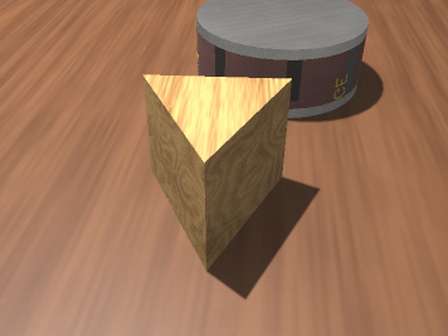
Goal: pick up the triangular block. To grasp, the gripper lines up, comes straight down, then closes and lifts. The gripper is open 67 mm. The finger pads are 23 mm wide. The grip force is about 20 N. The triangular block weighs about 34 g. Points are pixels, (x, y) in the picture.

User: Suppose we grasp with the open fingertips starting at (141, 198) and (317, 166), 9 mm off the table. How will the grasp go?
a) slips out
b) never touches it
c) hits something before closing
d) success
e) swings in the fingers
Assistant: d
